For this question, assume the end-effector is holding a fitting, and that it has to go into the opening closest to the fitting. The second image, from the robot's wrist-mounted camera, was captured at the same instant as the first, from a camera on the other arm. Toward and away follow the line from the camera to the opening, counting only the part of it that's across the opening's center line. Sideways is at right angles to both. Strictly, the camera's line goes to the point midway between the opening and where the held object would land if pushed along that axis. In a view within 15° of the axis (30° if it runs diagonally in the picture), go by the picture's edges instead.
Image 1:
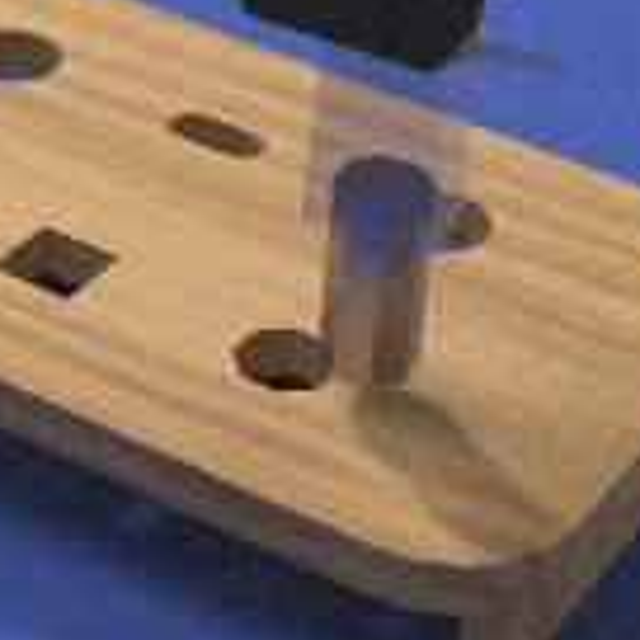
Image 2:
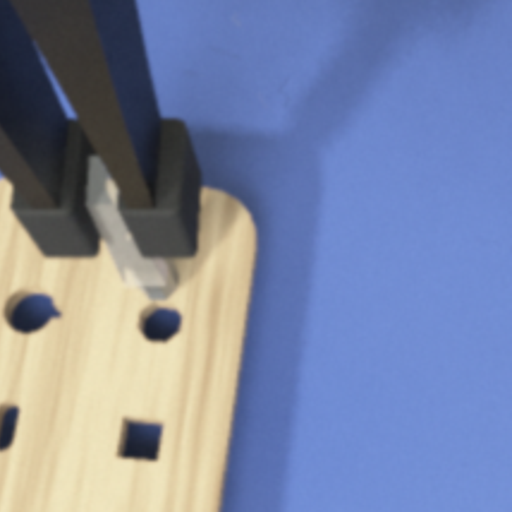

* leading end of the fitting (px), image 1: (368, 359)
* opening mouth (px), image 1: (286, 359)
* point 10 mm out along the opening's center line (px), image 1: (295, 253)
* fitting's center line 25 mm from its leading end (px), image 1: (395, 83)
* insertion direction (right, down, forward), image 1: [-0.05, 0.90, 0.44]
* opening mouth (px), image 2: (160, 321)
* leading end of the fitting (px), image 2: (159, 282)
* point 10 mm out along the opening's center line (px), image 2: (150, 305)
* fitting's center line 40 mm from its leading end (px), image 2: (116, 199)
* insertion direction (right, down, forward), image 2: [0.00, 0.36, 0.93]
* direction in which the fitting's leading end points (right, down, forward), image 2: [-0.01, 0.36, 0.93]
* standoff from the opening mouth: 2.6 mm
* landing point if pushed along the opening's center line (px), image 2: (162, 287)
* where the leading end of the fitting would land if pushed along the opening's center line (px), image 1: (365, 386)

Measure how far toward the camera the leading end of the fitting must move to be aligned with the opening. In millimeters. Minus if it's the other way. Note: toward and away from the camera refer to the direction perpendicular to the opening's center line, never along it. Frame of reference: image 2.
5.8

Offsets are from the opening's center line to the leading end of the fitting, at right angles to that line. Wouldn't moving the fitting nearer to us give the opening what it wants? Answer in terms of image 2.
Yes

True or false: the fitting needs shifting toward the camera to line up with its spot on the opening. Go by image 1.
False

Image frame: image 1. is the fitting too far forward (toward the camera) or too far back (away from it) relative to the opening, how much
too far forward, 2.5 mm
